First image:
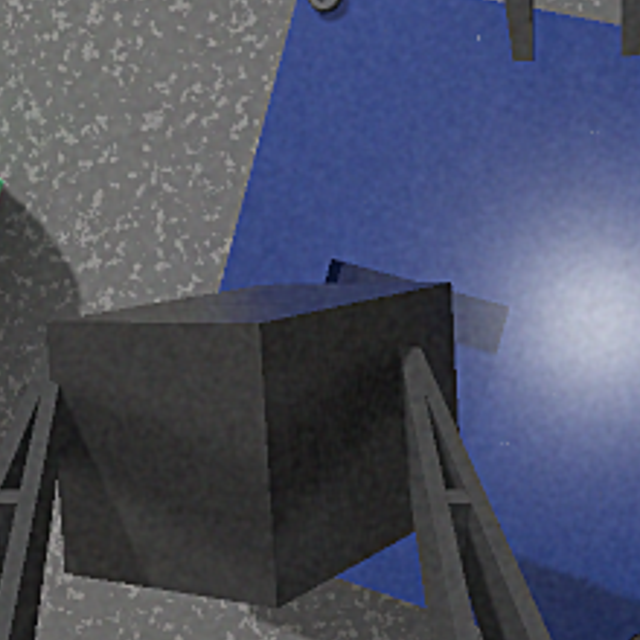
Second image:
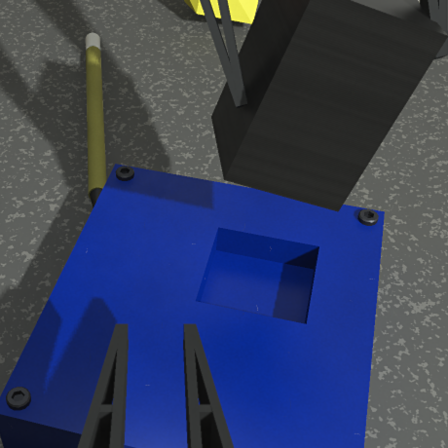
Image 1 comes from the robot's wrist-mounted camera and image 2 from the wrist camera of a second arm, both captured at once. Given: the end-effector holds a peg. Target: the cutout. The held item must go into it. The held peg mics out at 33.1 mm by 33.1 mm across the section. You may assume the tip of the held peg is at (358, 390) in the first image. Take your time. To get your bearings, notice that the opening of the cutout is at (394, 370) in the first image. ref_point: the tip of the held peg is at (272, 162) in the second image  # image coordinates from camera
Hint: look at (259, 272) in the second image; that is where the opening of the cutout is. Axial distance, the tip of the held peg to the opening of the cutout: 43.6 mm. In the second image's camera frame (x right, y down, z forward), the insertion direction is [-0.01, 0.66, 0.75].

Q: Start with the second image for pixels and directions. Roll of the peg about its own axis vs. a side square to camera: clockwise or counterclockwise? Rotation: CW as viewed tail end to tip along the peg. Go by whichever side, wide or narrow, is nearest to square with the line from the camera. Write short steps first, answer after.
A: Across its tip, its midline runs from (217, 146) to (324, 177)
Square to the camera, that would run from (219, 135) to (325, 189)
So it's rolled about 23° counterclockwise
=> Counterclockwise

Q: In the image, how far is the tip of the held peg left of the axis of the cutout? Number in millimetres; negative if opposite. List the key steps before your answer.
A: Tip at (272, 162), cutout at (259, 272)
Gap along the axis ≈ 43.6 mm
Pushed straight in, it lands at (254, 269)
Its miss has a component of 5.3 px left
Scale that way ≈ 3.12 px/mm
Offset = 5.3 / 3.12 = 1.7 mm
=> +1.7

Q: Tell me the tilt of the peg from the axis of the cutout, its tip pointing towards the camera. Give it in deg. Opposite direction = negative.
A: +11

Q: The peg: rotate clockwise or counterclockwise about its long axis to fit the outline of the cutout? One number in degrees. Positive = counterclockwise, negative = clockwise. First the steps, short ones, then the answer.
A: Across its tip, its midline runs from (217, 146) to (324, 177)
Matched to the cutout, that would run from (217, 138) to (326, 186)
So it's rolled about 16° counterclockwise
=> -16

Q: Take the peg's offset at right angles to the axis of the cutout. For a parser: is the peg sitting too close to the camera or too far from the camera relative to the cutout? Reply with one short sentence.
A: It is too far from the camera.

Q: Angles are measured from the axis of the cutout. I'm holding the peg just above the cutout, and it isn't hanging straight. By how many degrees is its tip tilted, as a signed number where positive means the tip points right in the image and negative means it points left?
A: -17°

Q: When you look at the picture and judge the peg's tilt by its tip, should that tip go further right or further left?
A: The tip should go further right.
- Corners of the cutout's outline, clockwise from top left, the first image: (331, 258), (509, 306), (459, 487), (284, 432)
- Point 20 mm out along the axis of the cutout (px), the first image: (375, 375)
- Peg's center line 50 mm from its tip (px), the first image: (155, 457)
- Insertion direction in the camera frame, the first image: [0.28, 0.02, 0.96]
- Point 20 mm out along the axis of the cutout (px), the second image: (267, 227)
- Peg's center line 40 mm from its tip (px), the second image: (343, 26)
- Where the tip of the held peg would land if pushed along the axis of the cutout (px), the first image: (402, 377)

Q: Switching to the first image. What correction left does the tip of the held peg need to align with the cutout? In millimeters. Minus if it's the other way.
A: +1.5

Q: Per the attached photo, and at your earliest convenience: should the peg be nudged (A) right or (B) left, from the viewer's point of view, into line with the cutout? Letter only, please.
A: B
